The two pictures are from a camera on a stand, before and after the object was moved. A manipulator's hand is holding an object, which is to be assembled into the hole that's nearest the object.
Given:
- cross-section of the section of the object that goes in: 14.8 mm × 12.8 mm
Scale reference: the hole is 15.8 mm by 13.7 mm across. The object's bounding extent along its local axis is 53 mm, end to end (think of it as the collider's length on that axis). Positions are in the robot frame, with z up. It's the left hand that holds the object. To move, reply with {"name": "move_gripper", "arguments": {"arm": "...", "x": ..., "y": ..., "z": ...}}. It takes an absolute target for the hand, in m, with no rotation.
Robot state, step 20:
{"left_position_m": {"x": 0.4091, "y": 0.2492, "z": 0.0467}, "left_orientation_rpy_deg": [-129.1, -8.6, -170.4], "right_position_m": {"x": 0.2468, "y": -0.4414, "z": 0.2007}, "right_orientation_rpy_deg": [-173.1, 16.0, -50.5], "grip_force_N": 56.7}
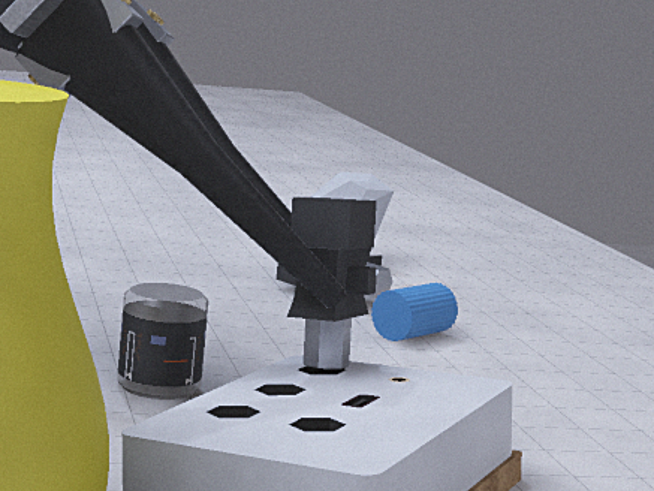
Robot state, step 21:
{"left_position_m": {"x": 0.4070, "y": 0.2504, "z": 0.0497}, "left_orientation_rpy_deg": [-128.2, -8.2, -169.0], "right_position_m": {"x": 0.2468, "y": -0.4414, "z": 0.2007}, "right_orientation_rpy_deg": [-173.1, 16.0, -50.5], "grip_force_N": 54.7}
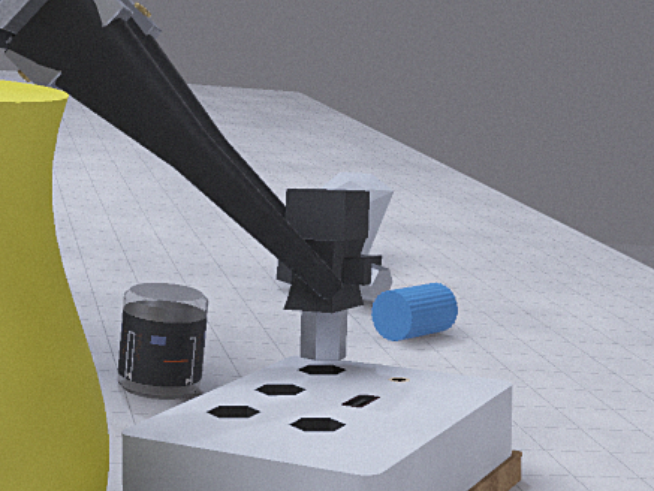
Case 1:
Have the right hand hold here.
{"name": "move_gripper", "arguments": {"arm": "right", "x": 0.2468, "y": -0.4414, "z": 0.2007}}
